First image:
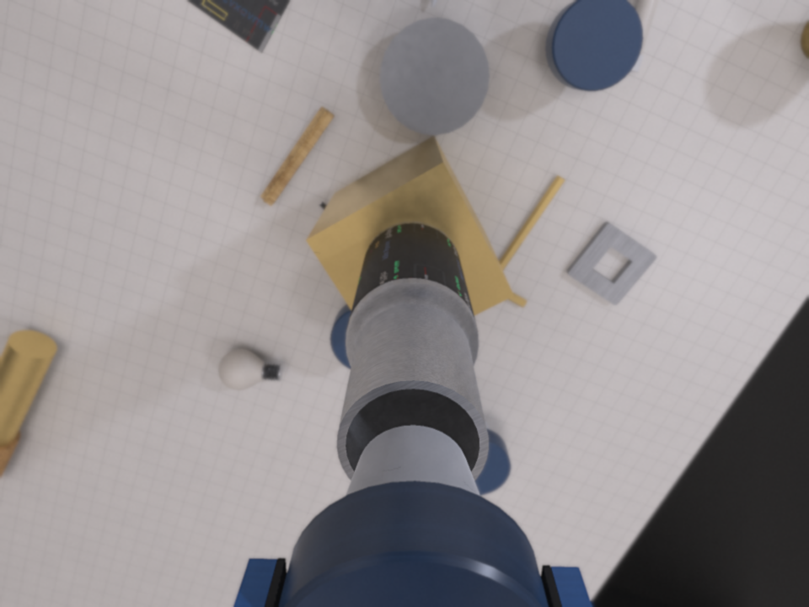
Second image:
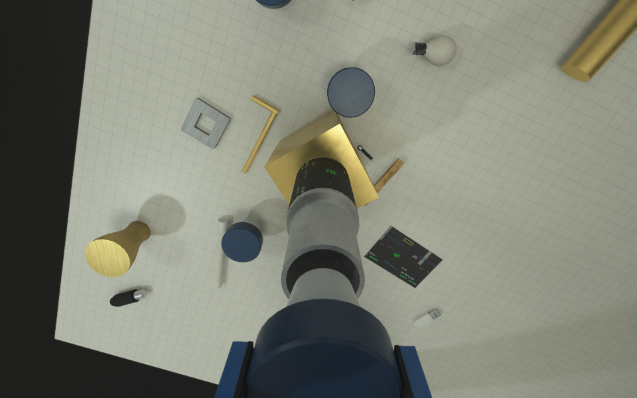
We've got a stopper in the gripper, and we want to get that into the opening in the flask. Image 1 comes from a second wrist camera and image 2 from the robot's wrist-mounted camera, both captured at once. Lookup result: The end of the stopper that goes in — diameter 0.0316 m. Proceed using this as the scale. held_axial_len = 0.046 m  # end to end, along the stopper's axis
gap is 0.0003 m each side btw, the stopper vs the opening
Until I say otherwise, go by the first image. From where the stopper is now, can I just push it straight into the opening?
Yes. It's lined up and straight, so guide it straight in.
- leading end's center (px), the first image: (412, 471)
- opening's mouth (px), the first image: (412, 447)
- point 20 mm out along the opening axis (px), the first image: (412, 505)
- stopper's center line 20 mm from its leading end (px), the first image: (412, 538)
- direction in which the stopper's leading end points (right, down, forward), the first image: [0.01, -0.38, 0.93]
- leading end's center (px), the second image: (322, 293)
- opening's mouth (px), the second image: (322, 281)
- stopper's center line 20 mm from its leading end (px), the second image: (323, 330)
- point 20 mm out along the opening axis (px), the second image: (323, 313)
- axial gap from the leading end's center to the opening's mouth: 0.0088 m
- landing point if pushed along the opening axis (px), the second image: (322, 280)
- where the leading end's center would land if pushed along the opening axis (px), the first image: (412, 448)
